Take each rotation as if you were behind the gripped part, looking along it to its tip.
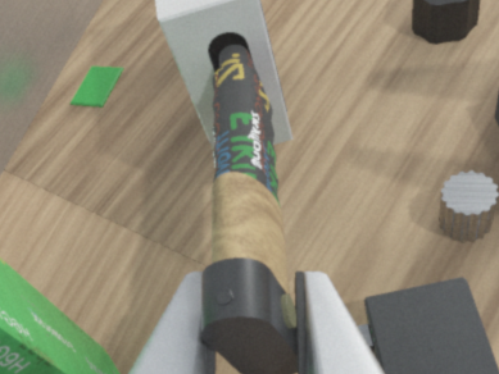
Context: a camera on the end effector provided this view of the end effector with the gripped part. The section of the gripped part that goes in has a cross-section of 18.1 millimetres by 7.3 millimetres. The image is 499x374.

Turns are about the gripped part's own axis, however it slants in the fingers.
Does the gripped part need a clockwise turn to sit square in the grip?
yes
